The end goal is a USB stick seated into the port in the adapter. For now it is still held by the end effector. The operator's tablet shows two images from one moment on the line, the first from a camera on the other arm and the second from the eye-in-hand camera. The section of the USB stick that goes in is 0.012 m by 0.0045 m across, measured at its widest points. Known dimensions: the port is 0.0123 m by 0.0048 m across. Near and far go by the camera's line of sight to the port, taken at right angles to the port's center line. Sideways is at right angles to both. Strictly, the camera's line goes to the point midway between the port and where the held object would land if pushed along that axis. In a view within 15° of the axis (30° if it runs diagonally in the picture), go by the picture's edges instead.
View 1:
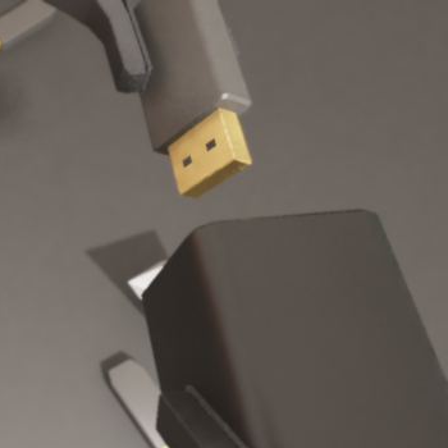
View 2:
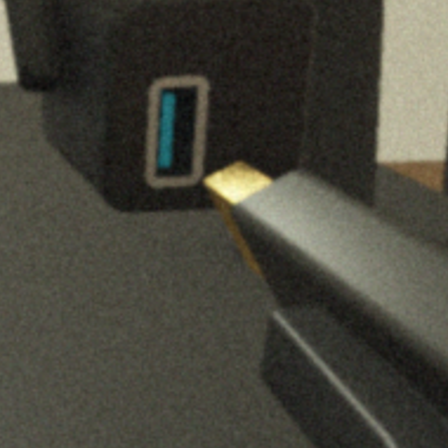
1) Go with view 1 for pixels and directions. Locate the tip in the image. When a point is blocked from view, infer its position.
(214, 180)
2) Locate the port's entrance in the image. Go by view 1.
(254, 265)
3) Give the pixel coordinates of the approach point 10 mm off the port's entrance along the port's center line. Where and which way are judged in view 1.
(239, 215)
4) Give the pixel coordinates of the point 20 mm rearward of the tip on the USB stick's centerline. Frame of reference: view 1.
(191, 99)
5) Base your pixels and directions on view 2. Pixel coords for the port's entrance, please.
(176, 132)
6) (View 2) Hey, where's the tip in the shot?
(245, 214)
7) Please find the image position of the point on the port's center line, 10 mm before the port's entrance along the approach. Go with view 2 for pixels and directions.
(207, 153)
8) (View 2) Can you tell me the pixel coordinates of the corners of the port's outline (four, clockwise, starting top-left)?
(159, 87), (198, 85), (192, 176), (154, 178)
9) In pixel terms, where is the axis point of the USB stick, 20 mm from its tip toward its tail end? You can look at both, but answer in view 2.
(344, 288)
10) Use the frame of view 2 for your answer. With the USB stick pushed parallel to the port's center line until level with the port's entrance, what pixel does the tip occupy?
(174, 162)
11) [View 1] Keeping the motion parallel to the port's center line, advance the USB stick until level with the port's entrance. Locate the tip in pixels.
(242, 276)
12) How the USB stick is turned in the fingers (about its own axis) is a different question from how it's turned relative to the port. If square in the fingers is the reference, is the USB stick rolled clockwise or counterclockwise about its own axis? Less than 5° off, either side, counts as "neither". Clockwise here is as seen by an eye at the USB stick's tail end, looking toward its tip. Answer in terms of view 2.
counterclockwise
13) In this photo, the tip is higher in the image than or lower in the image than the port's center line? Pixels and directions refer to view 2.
lower
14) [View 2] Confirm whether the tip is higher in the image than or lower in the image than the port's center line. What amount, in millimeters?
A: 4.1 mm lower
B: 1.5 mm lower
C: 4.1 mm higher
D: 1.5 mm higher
A
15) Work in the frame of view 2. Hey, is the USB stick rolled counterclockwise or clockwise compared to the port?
counterclockwise
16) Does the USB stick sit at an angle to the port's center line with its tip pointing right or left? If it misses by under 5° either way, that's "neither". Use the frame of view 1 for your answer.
neither
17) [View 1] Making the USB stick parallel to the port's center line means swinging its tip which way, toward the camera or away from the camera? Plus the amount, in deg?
0°
